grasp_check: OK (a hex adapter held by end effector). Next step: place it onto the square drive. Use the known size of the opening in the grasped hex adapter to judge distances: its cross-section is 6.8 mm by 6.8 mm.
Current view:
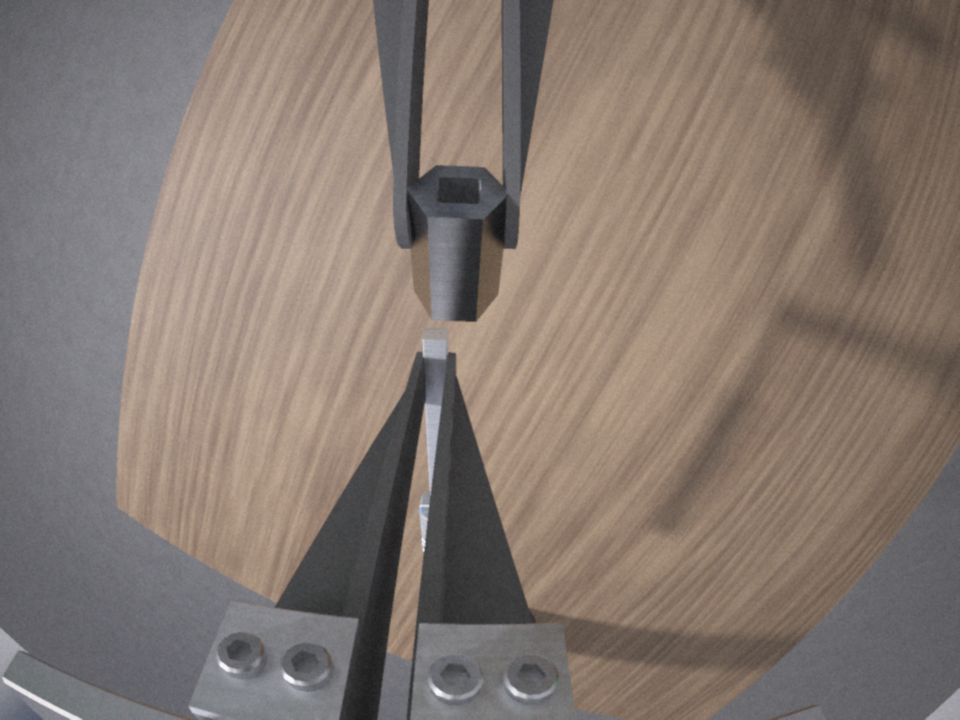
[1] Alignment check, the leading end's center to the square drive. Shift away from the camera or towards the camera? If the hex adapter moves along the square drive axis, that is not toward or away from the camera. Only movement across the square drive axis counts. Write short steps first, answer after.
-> Leading end at (456, 293), square drive at (435, 333)
Gap along the axis ≈ 24.3 mm
Pushed straight on, it lands at (455, 397)
Its miss has a component of 63.7 px towards the camera
Scale that way ≈ 2.32 px/mm
Offset = 63.7 / 2.32 = 27.5 mm
Answer: away

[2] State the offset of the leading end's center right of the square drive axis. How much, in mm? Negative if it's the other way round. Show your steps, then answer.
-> Leading end at (456, 293), square drive at (435, 333)
Gap along the axis ≈ 24.3 mm
Pushed straight on, it lands at (455, 397)
Its miss has a component of 18.9 px right
Scale that way ≈ 4.24 px/mm
Offset = 18.9 / 4.24 = 4.5 mm
Answer: 4.5

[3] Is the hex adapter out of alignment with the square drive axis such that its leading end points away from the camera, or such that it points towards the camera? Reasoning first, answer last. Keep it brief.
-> If it were straight, the hex adapter would be seen about 65° from end-on
It's seen about 42° from end-on
Its rear end leans 65 - 42 = 23° towards the camera, so its leading end points away from the camera
Answer: away

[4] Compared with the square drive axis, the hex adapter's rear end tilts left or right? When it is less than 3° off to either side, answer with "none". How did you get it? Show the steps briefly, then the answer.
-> Leading end at (456, 293)
20 mm back along its center line: (457, 209)
If it were straight, that would be at (457, 188)
The difference has a component of 0.6 px left
At about 6.1 px/mm, that's 0.6 / 6.1 = 0.1 mm
Its rear end leans asin(0.1 / 20) = 0° that way
Answer: none

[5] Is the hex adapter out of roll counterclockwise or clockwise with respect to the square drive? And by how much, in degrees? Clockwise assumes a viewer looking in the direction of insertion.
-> 1° clockwise
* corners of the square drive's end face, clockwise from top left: (424, 327), (448, 327), (447, 340), (422, 339)
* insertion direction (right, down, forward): [-0.03, 0.84, 0.54]
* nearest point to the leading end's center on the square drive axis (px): (434, 244)
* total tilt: 23°
